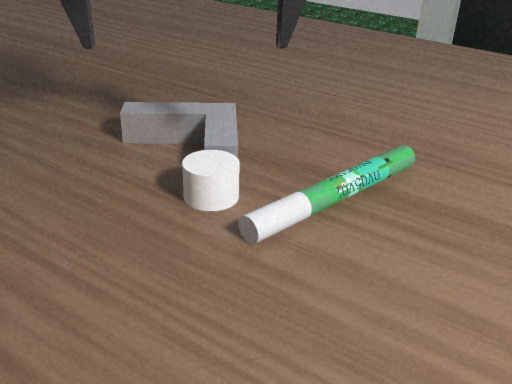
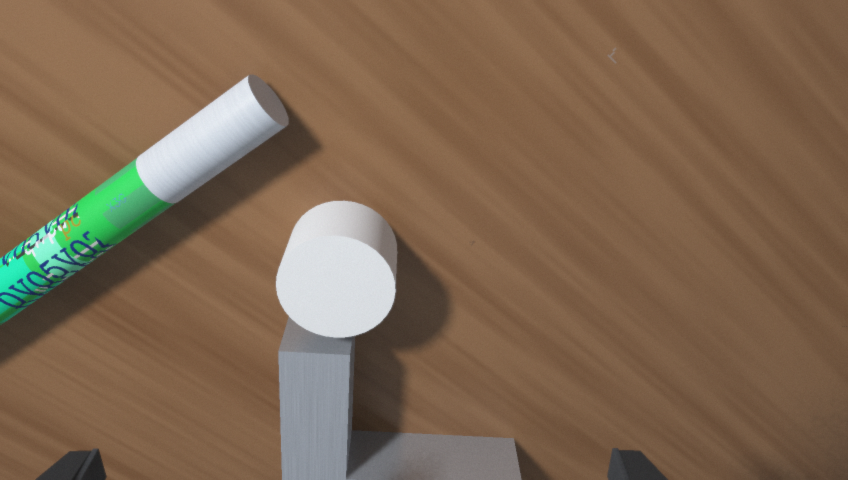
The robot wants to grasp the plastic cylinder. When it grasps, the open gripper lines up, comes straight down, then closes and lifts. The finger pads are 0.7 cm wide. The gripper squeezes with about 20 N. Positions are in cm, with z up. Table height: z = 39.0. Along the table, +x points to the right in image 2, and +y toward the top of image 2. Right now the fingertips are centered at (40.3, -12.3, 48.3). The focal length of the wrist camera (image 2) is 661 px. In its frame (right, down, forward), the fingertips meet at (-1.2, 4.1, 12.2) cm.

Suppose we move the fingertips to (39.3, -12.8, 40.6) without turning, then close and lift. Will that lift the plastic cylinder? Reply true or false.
true

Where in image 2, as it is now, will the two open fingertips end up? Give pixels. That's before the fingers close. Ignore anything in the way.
(183, 274) and (503, 275)

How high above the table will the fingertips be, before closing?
1.6 cm

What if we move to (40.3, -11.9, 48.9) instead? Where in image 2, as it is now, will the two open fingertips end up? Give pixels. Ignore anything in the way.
(85, 470) and (622, 469)

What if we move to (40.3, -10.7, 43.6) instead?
(172, 261) and (565, 262)

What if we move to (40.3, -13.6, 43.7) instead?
(190, 363) and (555, 363)

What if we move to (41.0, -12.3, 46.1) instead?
(178, 383) and (613, 384)
